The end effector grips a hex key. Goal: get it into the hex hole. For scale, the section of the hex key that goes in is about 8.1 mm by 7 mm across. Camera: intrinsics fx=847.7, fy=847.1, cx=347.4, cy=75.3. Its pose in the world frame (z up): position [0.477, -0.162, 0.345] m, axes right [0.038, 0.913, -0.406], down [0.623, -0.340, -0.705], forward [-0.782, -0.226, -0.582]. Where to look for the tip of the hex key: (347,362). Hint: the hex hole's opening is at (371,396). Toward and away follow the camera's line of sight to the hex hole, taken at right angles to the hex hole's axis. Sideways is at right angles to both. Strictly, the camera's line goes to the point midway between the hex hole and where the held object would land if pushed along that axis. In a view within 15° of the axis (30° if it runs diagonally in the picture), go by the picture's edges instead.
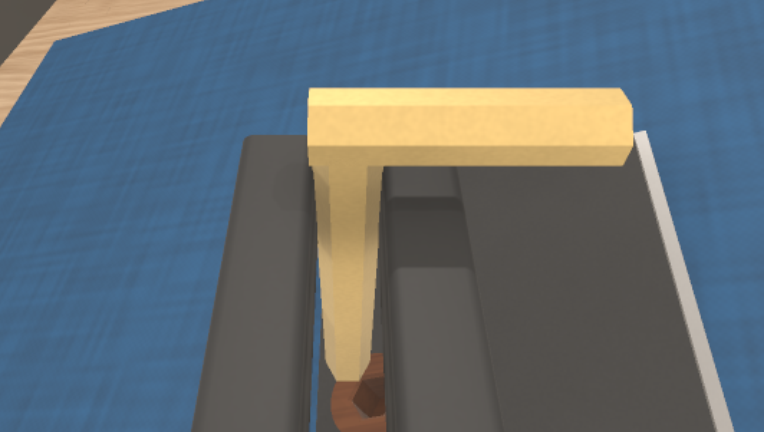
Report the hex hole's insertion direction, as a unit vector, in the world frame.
[-0.09, 0.01, -1.00]

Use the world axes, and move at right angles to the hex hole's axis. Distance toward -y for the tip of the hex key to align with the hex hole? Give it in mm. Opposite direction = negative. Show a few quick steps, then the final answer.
Move to the right ≈ -1.2 mm, along [-0.58, 0.81, 0.06]
Move further from the camera ≈ -1.6 mm, along [-0.81, -0.58, 0.07]
y: -1.2 × 0.81 + -1.6 × -0.58 = 0.0 mm
So: 0.0

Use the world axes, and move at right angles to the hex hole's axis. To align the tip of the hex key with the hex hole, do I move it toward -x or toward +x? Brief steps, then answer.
Move to the right ≈ -1.2 mm, along [-0.58, 0.81, 0.06]
Move further from the camera ≈ -1.6 mm, along [-0.81, -0.58, 0.07]
x: -1.2 × -0.58 + -1.6 × -0.81 = 2.0 mm
So: +x

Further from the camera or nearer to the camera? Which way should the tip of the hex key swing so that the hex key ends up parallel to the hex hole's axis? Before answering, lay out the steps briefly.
Tip at (347,362)
50 mm back along its center line: (347,250)
If it were straight, that would be at (206,216)
The difference has a component of 99.5 px nearer to the camera
At about 5.15 px/mm, that's 99.5 / 5.15 = 19.3 mm
Its tail end leans asin(19.3 / 50) = 23° that way, so its tip points further from the camera
So: nearer

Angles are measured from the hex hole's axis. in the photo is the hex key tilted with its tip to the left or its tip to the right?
left

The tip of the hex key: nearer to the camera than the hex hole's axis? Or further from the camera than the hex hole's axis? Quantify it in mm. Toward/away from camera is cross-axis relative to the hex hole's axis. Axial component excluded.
further, 1.6 mm

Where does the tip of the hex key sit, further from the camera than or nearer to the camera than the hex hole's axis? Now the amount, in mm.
further, 1.6 mm

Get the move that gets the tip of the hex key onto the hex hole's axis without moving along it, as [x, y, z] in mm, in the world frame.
[2.0, 0.0, -0.2]
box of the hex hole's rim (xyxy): [351, 375, 391, 417]
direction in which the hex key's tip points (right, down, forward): [0.00, 0.58, 0.82]
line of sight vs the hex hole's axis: 32°
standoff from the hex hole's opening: 10.7 mm
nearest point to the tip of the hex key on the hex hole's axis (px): (348,372)
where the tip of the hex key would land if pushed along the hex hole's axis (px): (370,386)
